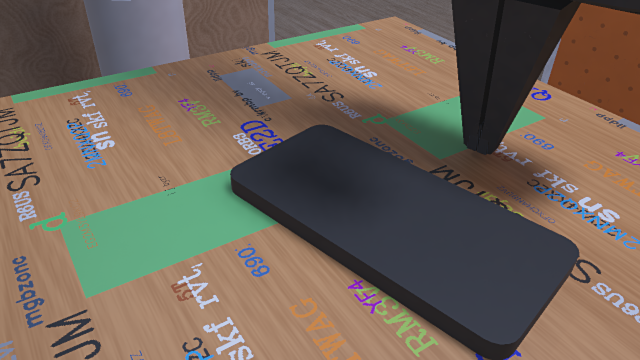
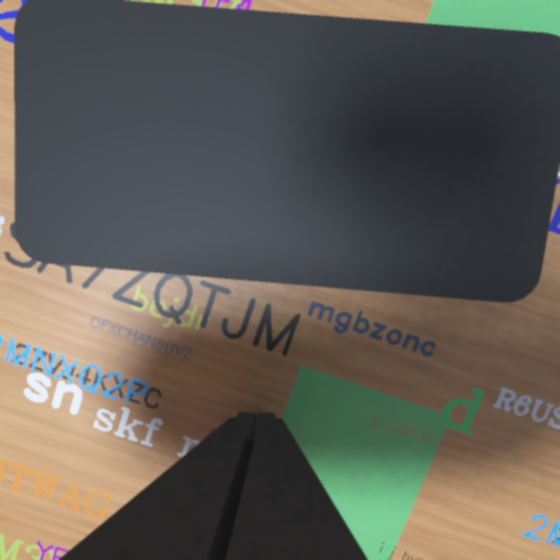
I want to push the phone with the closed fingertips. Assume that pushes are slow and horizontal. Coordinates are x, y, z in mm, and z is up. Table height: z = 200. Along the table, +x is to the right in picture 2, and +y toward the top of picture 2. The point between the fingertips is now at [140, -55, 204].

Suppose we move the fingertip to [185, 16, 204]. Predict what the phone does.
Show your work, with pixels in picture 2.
The push goes from [256, 430] to [407, 204].
In picture 2, it goes mostly up.
The center of mass is at [283, 156].
The push's line passes right of the center of mass.
Pushing up, right of the center of mass, turns it counterclockwise.
Answer: It slides, and turns counterclockwise by about 20° (seen from above).
